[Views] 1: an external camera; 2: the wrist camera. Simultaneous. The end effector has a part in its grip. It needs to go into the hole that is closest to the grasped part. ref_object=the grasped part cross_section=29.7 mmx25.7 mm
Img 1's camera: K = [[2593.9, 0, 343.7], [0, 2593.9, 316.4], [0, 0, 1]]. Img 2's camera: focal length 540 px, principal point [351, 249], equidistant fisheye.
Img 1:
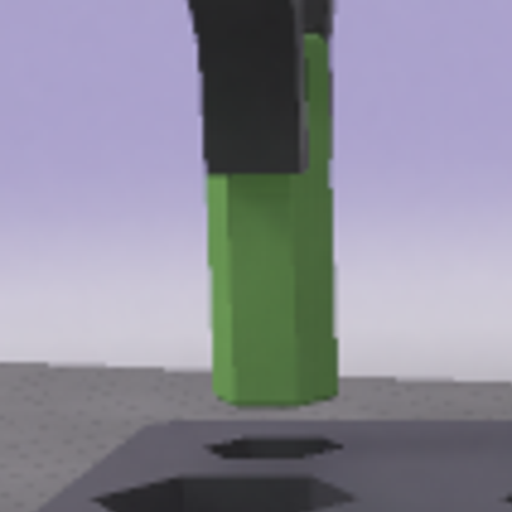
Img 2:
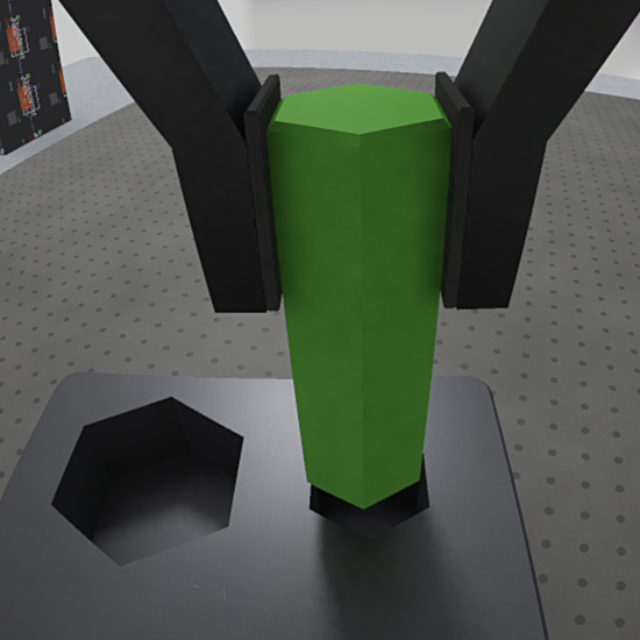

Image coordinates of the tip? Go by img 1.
[276, 399]

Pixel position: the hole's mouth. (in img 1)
[273, 447]

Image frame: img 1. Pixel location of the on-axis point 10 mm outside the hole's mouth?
[272, 405]

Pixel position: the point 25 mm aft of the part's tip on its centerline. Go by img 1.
[272, 293]

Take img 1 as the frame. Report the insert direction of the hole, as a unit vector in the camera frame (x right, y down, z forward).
[0.03, 0.99, 0.13]

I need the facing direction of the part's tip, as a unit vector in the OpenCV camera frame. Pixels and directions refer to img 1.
[0.03, 0.99, 0.13]

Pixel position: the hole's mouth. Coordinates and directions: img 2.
[368, 481]

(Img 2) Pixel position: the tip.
[362, 459]

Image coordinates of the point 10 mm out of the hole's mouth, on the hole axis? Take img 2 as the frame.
[369, 459]

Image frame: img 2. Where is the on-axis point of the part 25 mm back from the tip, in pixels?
[362, 388]

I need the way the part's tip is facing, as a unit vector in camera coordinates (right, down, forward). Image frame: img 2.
[0.02, 0.85, 0.52]

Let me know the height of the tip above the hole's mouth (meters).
0.0117

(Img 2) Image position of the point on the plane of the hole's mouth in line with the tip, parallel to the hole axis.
[362, 485]

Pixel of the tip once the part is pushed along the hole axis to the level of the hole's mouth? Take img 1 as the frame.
[277, 448]

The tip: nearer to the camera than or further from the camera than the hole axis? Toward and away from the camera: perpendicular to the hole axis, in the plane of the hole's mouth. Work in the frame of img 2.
nearer

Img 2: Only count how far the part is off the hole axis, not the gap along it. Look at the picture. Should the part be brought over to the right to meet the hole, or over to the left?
right

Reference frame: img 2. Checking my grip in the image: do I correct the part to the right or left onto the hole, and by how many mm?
Right, 1.5 mm

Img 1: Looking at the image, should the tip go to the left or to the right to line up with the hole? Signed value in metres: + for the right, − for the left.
-0.0010

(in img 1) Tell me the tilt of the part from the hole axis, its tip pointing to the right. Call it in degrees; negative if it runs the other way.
0
